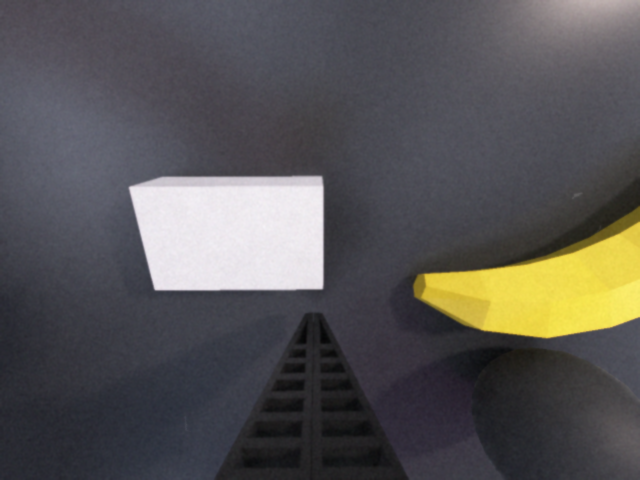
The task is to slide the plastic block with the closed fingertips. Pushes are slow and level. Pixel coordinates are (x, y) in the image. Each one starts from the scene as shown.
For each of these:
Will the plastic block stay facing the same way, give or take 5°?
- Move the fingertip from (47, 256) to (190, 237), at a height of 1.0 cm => Yes.
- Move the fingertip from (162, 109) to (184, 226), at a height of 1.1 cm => No.
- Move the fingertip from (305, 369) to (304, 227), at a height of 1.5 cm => No.
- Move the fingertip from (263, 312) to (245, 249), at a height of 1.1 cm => Yes.
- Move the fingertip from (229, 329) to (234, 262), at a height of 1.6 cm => Yes.
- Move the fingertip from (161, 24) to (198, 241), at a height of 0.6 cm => No.
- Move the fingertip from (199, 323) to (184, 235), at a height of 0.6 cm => No.
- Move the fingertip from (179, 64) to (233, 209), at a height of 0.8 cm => Yes.
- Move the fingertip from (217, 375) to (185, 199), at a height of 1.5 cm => No.
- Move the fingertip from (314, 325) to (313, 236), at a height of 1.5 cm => No.
